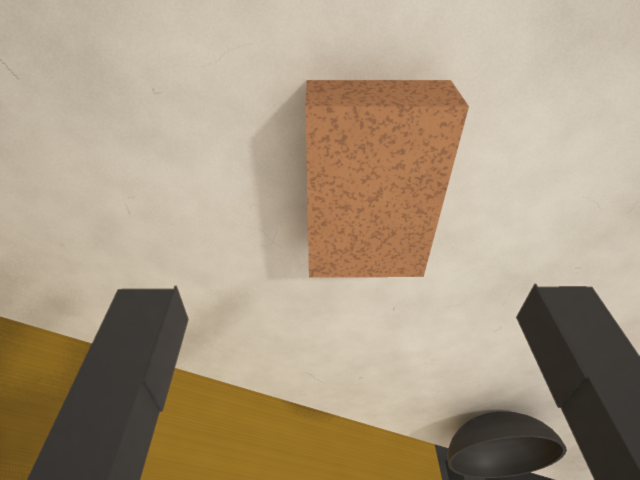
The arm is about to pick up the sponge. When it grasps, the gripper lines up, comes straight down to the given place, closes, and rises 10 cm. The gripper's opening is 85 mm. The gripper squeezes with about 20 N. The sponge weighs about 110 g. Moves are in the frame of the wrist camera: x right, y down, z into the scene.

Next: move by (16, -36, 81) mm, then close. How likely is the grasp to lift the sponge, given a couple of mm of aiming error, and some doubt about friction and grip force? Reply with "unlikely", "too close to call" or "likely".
likely

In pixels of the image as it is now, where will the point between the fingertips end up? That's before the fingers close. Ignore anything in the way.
(374, 195)

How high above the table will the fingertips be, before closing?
18 mm

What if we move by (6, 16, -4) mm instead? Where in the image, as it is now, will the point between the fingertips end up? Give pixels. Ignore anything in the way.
(383, 372)

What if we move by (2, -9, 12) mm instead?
(358, 262)

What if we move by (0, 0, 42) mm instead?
(344, 283)

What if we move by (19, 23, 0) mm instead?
(431, 394)

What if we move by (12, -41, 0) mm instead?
(403, 138)

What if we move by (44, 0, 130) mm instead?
(410, 266)

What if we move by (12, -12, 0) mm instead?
(402, 254)

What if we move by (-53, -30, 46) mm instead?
(199, 199)
